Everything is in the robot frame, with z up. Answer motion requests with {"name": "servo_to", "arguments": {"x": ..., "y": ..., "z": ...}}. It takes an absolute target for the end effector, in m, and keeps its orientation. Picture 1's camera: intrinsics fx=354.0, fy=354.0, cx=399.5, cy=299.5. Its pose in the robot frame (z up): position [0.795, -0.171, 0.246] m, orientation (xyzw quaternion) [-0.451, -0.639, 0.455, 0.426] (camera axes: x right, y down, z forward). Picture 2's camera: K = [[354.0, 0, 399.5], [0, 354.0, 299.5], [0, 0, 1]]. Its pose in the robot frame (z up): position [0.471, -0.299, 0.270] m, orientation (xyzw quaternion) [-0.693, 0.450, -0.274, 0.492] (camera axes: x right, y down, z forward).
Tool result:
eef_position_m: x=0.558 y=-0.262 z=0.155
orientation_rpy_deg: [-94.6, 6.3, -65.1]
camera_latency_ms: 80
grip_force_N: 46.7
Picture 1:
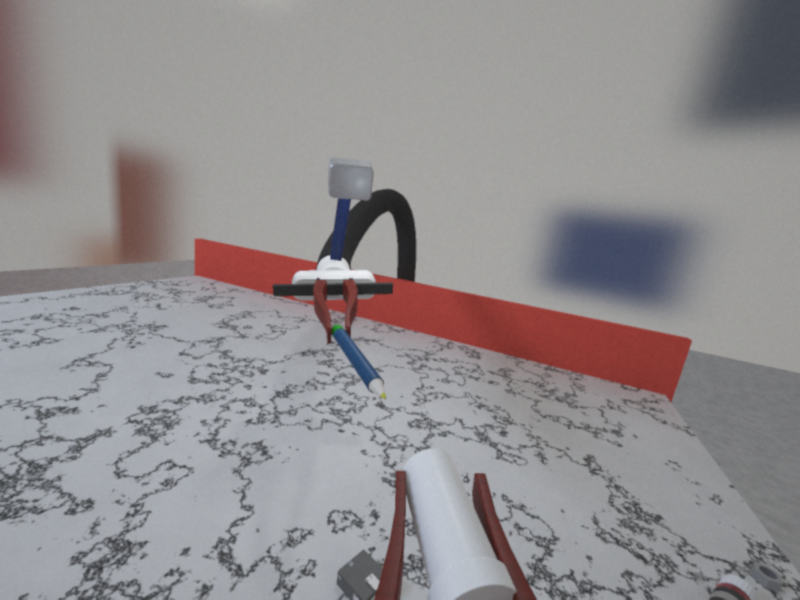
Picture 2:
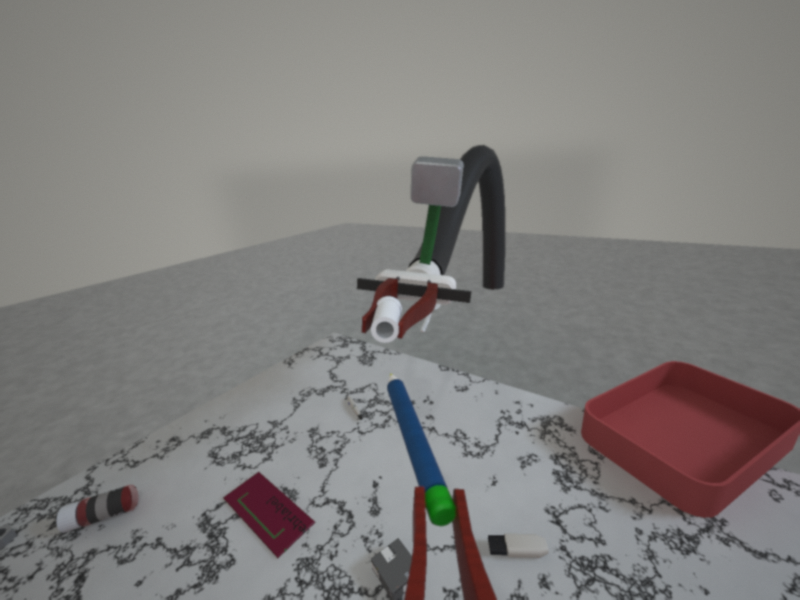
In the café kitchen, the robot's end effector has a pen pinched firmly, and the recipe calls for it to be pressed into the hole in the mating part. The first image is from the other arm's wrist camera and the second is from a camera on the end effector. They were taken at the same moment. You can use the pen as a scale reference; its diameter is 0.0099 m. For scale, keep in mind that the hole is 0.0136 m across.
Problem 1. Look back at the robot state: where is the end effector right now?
x=0.558 y=-0.262 z=0.155
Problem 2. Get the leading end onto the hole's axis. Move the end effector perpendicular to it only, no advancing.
{"name": "servo_to", "arguments": {"x": 0.556, "y": -0.256, "z": 0.161}}
